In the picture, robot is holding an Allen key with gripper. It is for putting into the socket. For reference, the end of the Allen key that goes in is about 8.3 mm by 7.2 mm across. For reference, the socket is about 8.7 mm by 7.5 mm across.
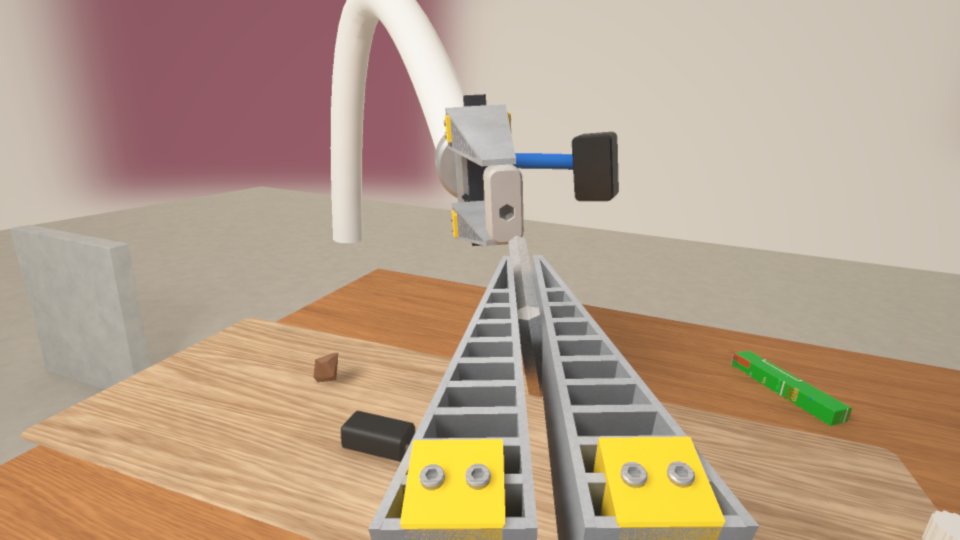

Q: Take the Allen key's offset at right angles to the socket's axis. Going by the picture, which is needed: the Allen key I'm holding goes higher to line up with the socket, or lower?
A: higher

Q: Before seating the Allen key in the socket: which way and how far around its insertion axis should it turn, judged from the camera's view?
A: clockwise 8°

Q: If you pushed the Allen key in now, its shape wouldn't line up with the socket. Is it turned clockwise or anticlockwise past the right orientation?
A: It's turned anticlockwise past it.

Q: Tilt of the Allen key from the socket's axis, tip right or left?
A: right

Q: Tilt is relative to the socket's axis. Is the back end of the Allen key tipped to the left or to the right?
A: left

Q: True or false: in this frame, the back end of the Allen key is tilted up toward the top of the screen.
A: False

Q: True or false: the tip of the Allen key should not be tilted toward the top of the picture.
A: True

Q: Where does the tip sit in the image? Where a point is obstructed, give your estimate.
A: [517, 244]

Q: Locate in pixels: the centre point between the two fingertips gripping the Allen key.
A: [522, 276]

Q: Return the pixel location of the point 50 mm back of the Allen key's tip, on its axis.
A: [525, 298]

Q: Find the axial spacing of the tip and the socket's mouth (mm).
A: 46.1 mm

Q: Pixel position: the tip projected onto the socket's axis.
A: [525, 237]

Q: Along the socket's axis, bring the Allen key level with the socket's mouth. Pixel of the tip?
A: [500, 218]

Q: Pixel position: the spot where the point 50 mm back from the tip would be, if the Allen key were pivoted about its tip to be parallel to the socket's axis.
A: [545, 287]
